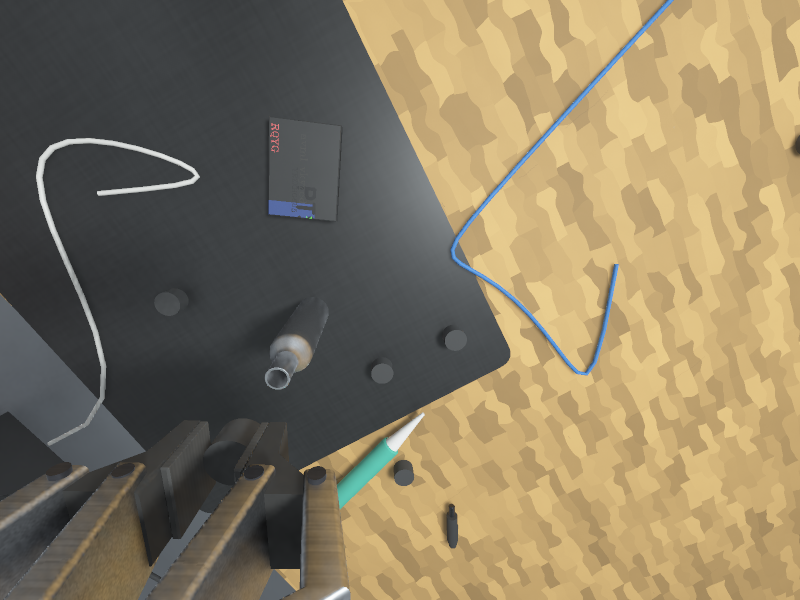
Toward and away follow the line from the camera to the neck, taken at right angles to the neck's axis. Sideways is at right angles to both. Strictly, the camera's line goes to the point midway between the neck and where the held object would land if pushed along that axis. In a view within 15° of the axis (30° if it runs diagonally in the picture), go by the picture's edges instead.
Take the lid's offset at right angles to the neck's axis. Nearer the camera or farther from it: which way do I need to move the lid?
Farther from it.
